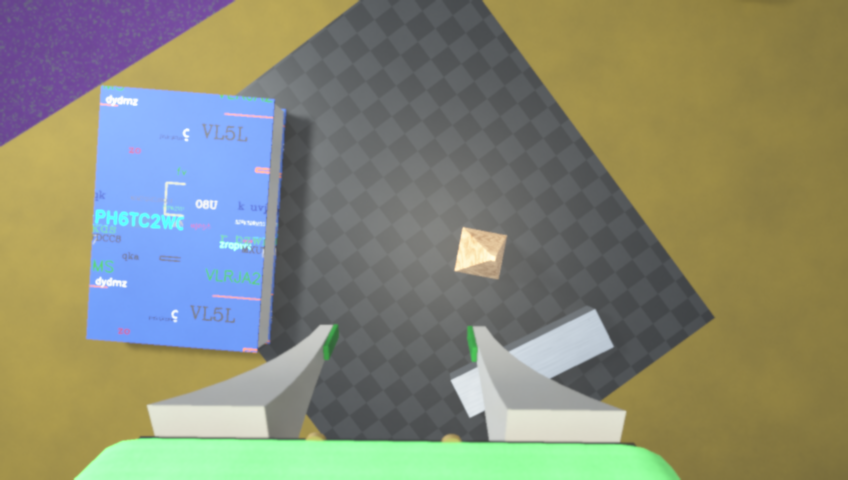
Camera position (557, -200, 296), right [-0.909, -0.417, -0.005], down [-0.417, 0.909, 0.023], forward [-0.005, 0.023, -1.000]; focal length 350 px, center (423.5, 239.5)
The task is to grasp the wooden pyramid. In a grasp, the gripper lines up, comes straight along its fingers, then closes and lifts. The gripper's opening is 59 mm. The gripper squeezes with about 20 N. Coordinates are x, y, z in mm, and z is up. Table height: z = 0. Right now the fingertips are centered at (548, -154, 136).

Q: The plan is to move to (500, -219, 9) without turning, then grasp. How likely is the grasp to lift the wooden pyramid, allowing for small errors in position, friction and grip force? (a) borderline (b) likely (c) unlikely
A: a
